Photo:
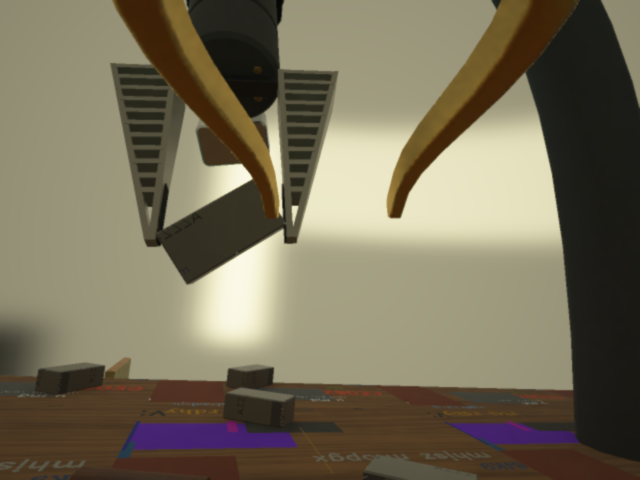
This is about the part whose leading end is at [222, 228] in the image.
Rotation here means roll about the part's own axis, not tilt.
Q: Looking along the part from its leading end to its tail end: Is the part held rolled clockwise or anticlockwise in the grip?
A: anticlockwise
